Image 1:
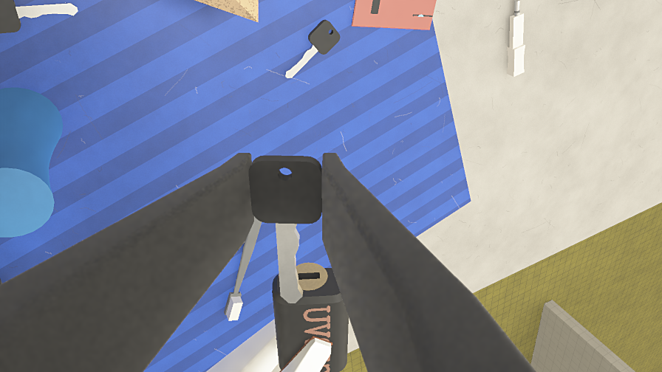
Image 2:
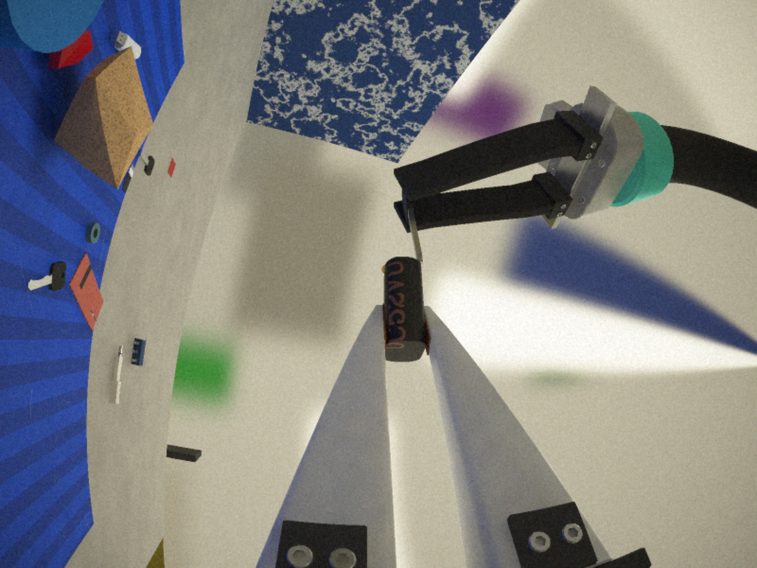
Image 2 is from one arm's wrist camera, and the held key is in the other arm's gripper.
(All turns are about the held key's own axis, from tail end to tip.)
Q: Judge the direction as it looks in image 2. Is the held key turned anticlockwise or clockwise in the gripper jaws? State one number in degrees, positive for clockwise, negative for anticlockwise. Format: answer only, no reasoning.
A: -3
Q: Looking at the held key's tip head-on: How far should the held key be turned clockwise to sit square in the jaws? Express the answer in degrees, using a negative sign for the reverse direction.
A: 3
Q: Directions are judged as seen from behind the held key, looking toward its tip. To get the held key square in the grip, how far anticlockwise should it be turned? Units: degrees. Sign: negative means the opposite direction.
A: 3
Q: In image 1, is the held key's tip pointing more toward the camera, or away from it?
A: Away
